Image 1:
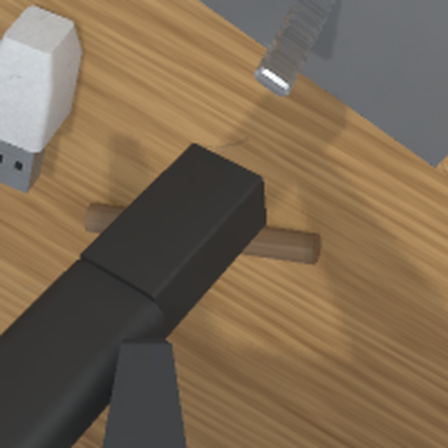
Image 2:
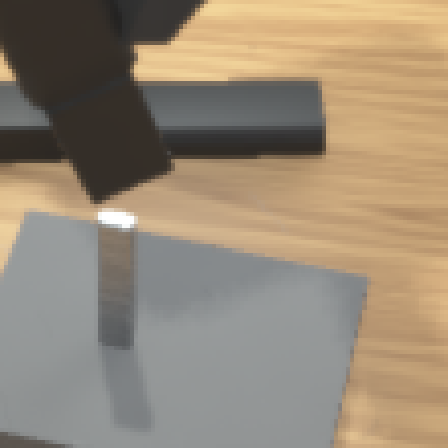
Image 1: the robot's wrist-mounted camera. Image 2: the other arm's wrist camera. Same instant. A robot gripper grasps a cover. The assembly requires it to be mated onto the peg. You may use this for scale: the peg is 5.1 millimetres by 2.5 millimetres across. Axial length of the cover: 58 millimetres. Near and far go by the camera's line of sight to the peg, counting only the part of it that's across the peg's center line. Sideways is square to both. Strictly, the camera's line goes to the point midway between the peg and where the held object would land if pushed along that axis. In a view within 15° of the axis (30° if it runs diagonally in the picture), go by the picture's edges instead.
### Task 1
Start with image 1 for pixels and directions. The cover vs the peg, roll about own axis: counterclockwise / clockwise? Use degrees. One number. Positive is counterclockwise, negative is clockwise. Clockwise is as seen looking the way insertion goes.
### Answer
+31.9

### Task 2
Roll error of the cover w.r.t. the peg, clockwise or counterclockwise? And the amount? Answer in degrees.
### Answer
counterclockwise, 31.9°

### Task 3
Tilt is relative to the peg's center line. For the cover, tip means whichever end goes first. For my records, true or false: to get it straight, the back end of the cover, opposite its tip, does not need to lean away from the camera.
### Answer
True

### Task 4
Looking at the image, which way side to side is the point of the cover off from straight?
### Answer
Right

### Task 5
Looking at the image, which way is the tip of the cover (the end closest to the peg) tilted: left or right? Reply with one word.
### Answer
right

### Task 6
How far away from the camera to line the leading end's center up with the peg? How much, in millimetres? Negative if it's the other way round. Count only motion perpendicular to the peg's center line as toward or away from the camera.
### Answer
-3.5
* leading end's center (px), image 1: (230, 181)
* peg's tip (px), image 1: (271, 84)
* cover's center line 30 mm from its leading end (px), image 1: (40, 384)
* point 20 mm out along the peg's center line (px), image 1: (210, 198)
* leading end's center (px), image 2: (124, 164)
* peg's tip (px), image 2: (117, 218)
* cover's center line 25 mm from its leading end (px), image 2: (62, 34)
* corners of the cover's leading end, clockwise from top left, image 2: (73, 156), (154, 121), (176, 171), (93, 207)
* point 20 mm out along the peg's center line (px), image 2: (117, 101)
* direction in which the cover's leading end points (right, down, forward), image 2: [0.25, 0.50, 0.83]
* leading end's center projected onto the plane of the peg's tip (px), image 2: (123, 240)
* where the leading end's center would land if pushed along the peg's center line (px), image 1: (269, 107)
